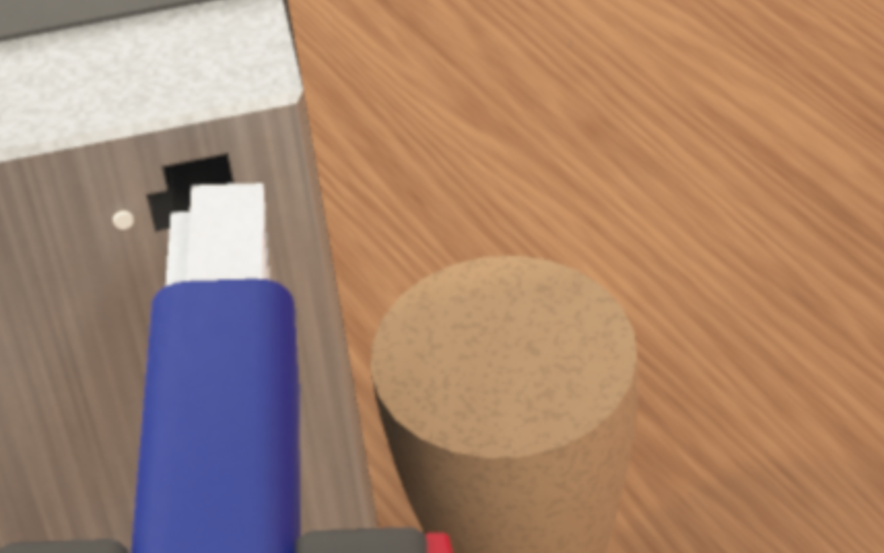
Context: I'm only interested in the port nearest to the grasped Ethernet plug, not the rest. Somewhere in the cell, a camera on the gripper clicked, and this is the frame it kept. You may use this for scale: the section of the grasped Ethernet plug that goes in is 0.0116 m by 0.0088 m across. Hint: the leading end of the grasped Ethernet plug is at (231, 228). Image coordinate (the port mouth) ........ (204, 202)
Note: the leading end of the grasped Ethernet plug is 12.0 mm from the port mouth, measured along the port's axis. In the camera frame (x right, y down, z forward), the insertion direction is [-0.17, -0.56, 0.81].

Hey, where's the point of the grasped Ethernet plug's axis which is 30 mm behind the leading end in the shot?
(222, 484)
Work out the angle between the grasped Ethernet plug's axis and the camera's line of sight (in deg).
44 deg
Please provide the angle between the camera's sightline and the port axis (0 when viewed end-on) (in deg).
42 deg
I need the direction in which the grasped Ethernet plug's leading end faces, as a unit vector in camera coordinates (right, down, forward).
[-0.03, -0.58, 0.81]
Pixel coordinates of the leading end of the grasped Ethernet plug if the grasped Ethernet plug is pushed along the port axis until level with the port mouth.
(218, 148)
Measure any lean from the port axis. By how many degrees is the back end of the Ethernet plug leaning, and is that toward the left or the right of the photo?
8°, toward the left.
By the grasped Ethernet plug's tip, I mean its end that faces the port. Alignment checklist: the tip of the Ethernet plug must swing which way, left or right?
left
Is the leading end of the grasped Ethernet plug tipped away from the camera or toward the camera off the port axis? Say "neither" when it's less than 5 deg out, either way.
neither
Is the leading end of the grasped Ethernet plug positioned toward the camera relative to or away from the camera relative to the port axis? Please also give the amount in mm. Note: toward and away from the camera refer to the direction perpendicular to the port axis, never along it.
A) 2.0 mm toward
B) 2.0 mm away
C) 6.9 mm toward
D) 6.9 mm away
C
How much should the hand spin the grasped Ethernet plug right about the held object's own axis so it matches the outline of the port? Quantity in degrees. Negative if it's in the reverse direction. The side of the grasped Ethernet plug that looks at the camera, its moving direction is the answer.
-5
